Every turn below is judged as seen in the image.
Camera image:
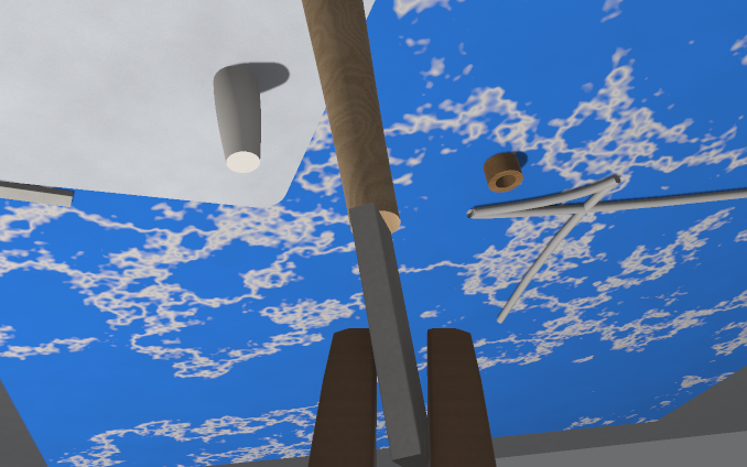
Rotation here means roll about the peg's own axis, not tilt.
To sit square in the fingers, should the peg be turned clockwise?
Yes
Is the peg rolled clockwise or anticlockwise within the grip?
Anticlockwise
